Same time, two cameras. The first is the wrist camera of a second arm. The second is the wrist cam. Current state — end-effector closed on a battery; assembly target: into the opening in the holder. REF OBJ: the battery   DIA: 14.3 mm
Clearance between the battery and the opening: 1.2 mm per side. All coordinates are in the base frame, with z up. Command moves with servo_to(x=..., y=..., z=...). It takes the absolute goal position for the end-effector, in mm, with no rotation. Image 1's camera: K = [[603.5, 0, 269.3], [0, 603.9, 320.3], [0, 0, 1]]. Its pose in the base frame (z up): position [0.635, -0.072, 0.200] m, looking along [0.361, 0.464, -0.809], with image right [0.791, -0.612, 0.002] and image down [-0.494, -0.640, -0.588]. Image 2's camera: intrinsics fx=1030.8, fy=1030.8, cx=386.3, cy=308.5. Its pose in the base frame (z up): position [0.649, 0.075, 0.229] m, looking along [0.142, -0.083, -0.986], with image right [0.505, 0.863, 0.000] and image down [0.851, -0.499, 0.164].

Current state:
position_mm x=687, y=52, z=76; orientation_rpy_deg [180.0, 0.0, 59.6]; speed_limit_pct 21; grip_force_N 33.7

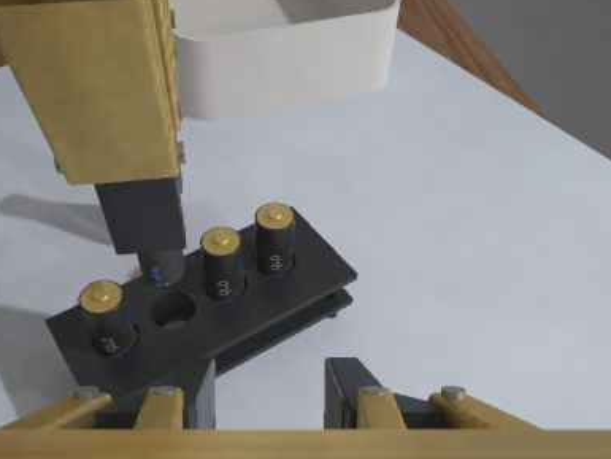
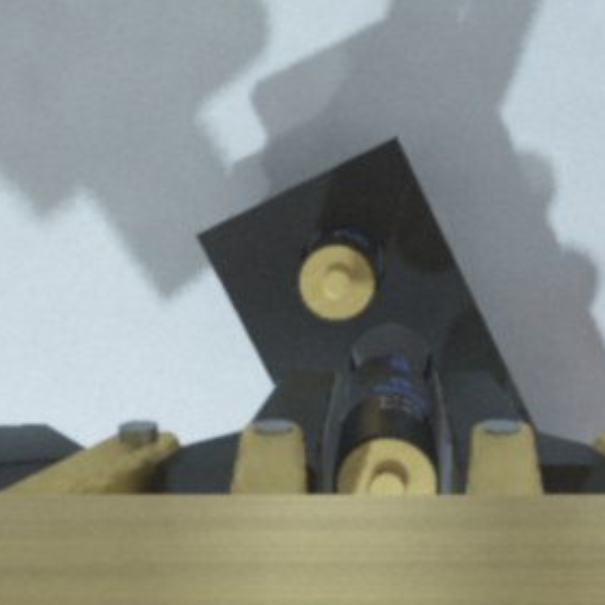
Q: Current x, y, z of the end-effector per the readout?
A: x=687, y=52, z=76
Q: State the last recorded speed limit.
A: 21%
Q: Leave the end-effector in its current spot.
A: servo_to(x=687, y=52, z=76)
